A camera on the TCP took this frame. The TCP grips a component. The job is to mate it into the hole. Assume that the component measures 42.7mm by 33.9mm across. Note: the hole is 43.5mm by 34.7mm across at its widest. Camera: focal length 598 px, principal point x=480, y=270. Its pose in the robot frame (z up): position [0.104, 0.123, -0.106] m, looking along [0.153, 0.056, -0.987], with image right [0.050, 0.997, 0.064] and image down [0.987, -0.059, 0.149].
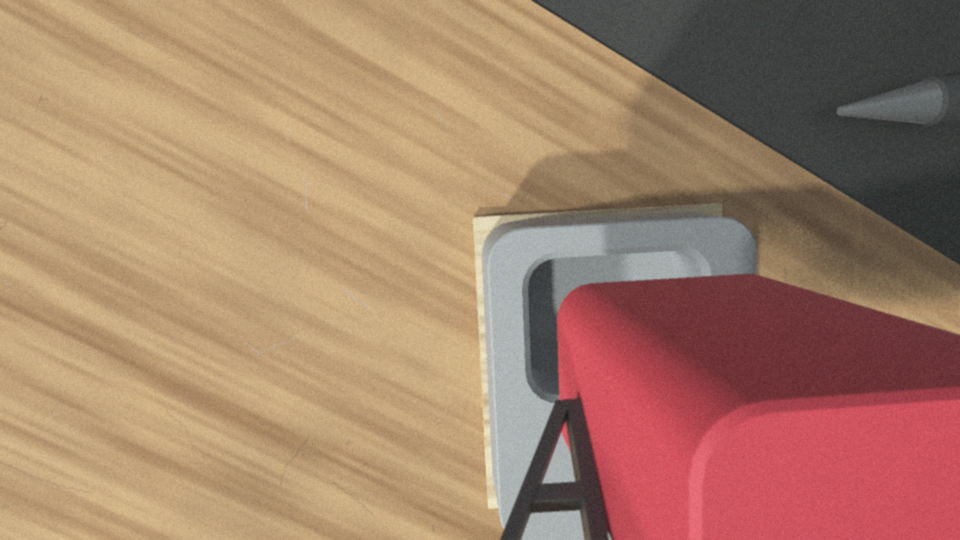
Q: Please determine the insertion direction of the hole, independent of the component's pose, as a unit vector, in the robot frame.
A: [0.00, 0.00, -1.00]
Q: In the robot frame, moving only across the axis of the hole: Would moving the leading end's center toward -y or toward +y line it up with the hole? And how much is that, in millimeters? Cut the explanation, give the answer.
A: 0.0 mm
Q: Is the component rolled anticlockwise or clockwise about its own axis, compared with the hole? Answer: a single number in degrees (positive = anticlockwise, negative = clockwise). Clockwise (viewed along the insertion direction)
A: 0
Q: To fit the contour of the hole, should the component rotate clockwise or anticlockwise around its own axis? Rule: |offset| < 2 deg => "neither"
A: neither
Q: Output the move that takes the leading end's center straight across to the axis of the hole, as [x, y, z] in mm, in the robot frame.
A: [0.4, 0.0, 0.0]
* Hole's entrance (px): x=618, y=325
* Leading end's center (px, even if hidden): x=668, y=364
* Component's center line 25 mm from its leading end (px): x=730, y=415
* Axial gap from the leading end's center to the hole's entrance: 32.8 mm
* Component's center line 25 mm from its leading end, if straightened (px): x=730, y=415
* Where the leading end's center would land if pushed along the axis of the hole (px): x=618, y=324
